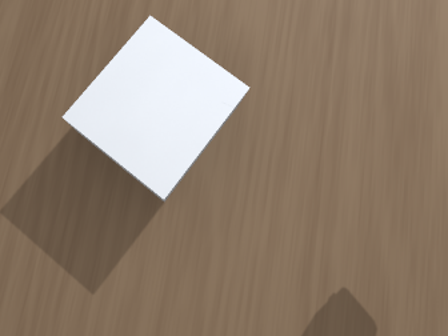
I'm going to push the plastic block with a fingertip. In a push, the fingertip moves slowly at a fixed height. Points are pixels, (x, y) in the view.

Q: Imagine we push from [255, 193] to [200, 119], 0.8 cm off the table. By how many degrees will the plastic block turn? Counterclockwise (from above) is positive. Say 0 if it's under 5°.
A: 6
